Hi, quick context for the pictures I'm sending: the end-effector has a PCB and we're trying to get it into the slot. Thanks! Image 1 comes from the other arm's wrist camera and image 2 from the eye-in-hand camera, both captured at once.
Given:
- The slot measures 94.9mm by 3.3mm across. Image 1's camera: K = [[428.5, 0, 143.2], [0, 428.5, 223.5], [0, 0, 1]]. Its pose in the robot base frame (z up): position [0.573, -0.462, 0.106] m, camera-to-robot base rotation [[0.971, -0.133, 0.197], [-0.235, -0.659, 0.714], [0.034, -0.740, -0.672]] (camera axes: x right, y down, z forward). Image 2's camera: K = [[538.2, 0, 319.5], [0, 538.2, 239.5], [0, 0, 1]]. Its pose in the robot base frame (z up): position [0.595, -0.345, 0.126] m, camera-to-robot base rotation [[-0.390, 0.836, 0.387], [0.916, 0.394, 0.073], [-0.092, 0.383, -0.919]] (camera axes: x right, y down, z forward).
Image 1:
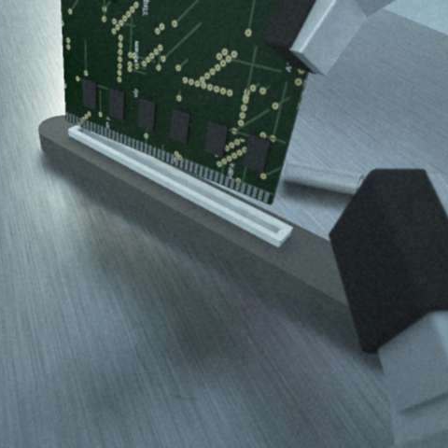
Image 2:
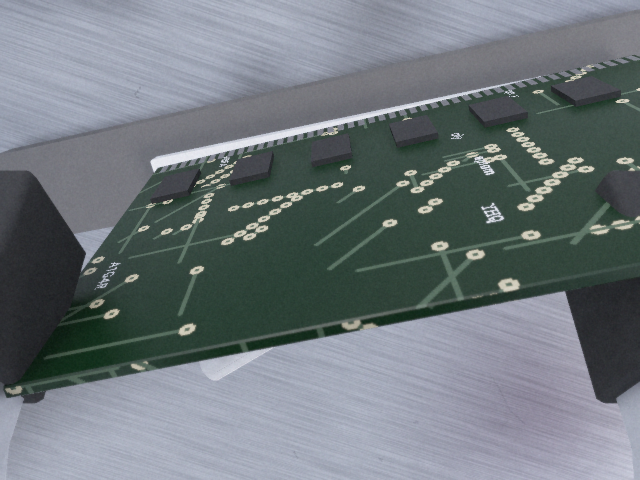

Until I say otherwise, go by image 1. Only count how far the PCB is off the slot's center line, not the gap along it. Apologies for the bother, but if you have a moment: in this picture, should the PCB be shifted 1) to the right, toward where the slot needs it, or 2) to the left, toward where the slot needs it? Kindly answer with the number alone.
1
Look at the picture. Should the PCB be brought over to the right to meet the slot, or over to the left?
right
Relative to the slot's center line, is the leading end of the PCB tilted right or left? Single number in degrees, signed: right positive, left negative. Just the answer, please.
-1
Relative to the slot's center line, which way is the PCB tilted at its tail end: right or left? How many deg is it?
Right, 1°
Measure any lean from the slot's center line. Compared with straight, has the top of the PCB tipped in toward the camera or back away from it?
It has tipped 8 degrees back away from the camera.
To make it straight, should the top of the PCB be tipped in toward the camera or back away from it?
It should be tipped 8 degrees in toward the camera.
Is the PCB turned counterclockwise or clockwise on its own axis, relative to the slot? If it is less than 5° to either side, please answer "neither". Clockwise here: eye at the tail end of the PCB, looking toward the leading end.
neither
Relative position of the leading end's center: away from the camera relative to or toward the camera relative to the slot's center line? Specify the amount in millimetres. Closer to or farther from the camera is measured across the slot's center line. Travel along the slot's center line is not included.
Toward, 2 mm
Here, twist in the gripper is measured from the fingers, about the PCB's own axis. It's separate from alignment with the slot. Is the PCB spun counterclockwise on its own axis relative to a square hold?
Yes
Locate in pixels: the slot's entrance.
(166, 172)
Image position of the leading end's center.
(154, 156)
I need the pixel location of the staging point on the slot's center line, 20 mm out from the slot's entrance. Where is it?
(170, 125)
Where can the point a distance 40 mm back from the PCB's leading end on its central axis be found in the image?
(163, 38)
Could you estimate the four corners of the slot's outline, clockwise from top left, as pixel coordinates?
(78, 130), (84, 127), (279, 226), (274, 231)
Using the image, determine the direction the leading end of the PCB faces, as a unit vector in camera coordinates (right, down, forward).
[-0.06, 0.82, 0.56]
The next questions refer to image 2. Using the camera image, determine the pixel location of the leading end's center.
(384, 117)
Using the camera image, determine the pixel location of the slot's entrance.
(375, 135)
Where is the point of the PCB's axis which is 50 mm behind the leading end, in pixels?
(431, 241)
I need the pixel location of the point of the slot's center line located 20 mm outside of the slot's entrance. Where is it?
(375, 157)
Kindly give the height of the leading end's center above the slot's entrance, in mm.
8 mm
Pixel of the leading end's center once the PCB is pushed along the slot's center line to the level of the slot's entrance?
(383, 110)
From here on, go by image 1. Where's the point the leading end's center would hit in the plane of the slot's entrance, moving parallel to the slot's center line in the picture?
(152, 174)
